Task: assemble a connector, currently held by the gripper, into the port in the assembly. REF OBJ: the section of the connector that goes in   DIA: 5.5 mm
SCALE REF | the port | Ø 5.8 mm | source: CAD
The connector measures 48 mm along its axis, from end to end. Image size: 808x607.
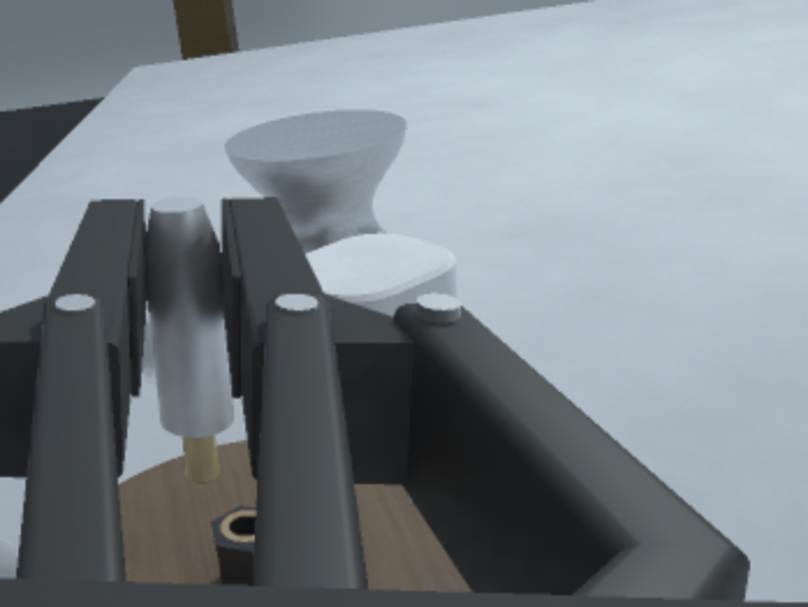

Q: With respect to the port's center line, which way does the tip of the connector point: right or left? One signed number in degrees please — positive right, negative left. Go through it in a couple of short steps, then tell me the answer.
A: Tip at [202, 477]
30 mm back along its center line: [186, 311]
If it were straight, that would be at [173, 312]
The difference has a component of 13.0 px right
At about 6.36 px/mm, that's 13.0 / 6.36 = 2.0 mm
Its tail end leans asin(2.0 / 30) = 4° that way, so its tip points left
So: -4

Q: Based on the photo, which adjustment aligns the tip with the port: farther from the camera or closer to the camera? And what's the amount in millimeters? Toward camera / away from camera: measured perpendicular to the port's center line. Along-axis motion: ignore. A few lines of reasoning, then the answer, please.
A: Tip at [202, 477], port at [246, 525]
Gap along the axis ≈ 6.9 mm
Pushed straight in, it lands at [208, 513]
Its miss has a component of 17.5 px farther from the camera
Scale that way ≈ 3.64 px/mm
Offset = 17.5 / 3.64 = 4.8 mm
So: closer, 4.8 mm

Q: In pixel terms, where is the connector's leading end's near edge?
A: [203, 484]

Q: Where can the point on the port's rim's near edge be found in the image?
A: [248, 536]

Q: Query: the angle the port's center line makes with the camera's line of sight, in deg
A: 55°

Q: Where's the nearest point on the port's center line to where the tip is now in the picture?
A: [240, 489]
